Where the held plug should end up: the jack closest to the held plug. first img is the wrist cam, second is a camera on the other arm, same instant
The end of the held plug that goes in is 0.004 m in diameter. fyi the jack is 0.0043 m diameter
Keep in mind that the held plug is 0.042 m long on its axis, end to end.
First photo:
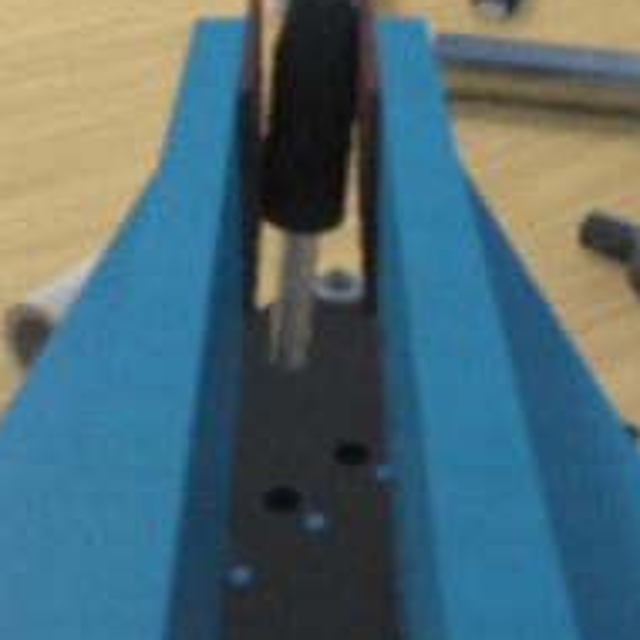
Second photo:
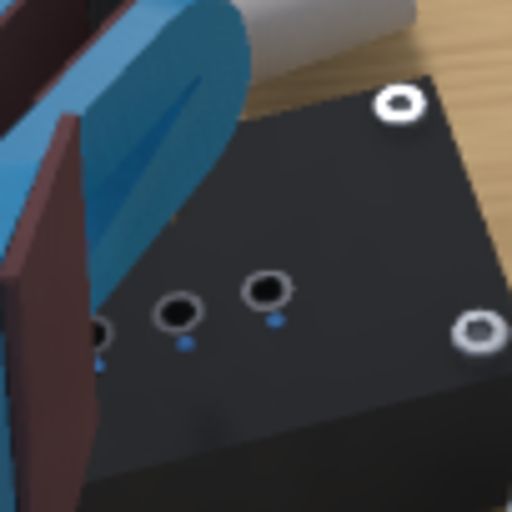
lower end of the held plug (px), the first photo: (288, 361)
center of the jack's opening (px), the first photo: (282, 500)
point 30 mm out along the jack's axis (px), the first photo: (292, 262)
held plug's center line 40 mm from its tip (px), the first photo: (321, 9)
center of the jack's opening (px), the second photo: (178, 312)
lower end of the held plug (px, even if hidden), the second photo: (172, 212)
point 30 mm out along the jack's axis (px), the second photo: (133, 149)
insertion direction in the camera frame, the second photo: [0.10, 0.62, 0.78]
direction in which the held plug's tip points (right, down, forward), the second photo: [0.06, 0.60, 0.80]
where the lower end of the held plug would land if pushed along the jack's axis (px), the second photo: (193, 294)
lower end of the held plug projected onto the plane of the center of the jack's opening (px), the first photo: (283, 480)
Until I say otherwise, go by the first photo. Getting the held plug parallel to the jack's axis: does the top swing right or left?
left
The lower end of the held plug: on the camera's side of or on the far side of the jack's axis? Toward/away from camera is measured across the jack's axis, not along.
far side
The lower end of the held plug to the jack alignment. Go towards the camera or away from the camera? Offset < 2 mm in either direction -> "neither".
towards
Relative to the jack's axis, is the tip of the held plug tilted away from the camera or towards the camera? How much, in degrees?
0°
